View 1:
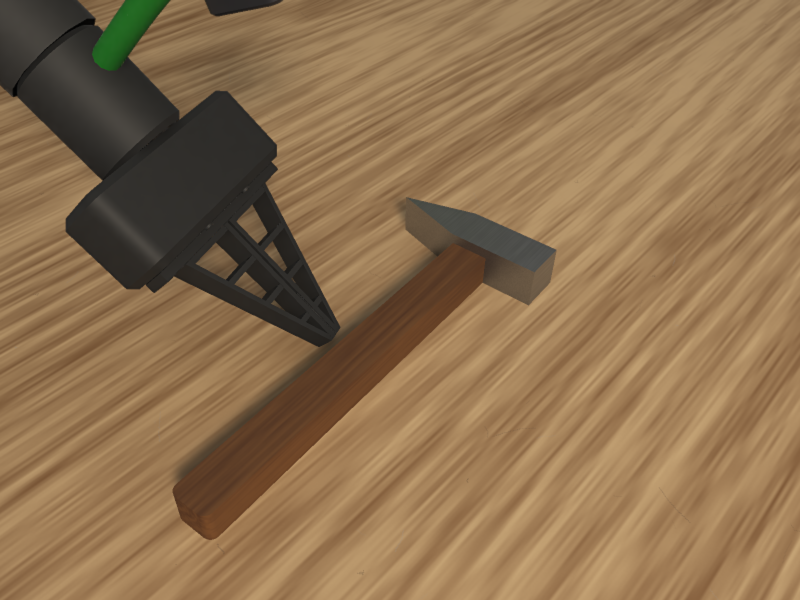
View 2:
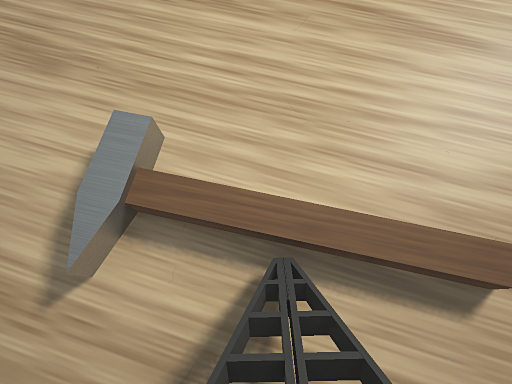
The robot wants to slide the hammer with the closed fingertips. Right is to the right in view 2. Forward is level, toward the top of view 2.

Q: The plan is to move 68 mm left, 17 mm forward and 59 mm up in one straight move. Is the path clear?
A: Yes

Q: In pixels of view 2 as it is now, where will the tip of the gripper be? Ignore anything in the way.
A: (126, 208)
